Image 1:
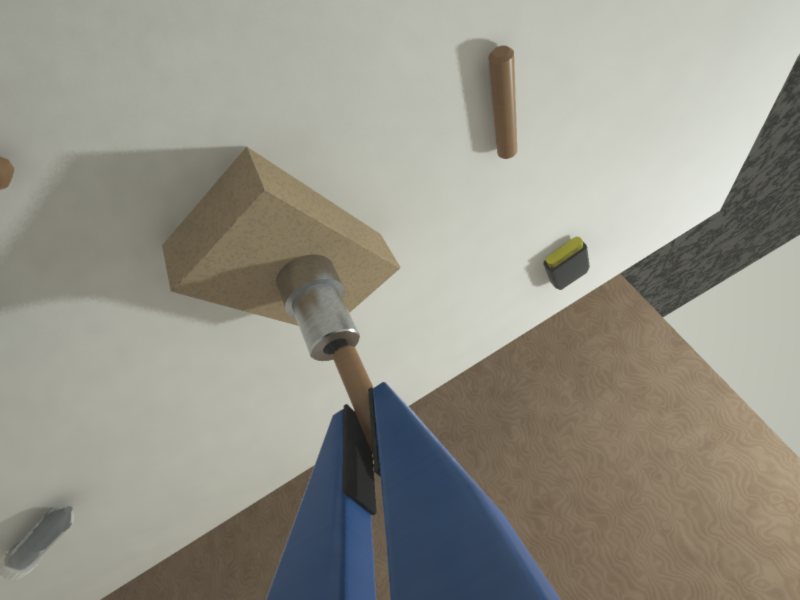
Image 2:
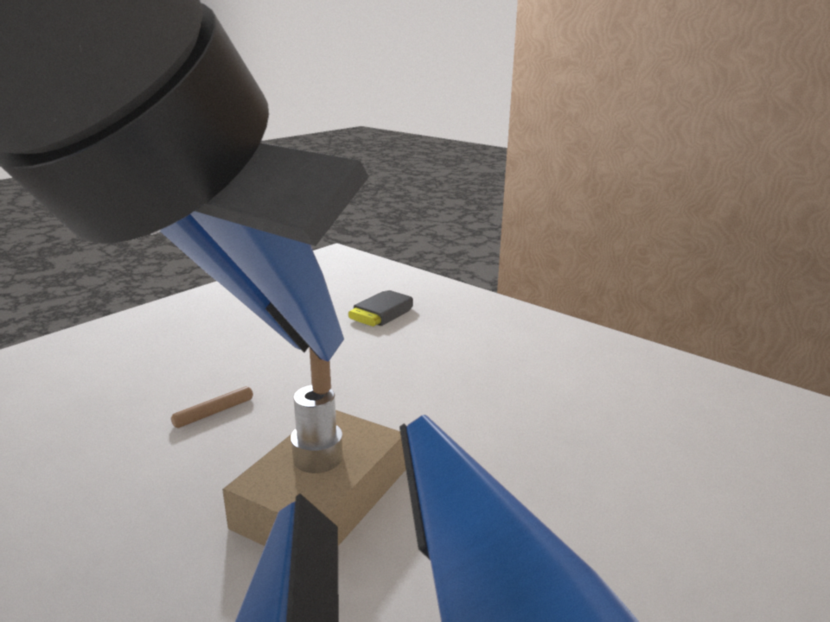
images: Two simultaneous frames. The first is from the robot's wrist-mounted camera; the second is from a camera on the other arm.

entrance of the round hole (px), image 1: (335, 346)
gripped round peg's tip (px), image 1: (343, 350)
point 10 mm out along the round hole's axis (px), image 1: (348, 375)
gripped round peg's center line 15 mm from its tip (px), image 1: (361, 393)
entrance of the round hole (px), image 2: (314, 395)
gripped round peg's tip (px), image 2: (321, 390)
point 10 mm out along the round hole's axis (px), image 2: (312, 372)
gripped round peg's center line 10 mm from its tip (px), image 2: (320, 367)
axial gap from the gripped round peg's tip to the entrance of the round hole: 0.2 mm
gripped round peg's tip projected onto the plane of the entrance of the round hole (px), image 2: (321, 391)
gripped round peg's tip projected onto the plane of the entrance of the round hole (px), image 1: (342, 349)
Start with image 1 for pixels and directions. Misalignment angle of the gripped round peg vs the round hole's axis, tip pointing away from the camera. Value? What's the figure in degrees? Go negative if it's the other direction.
0
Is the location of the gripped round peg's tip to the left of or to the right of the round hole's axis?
right
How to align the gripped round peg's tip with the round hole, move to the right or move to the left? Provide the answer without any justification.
left
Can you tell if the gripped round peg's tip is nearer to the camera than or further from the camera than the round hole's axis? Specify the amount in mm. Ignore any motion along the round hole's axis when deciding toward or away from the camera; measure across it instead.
further, 3.7 mm
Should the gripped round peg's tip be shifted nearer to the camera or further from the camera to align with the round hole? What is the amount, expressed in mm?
nearer, 3.7 mm
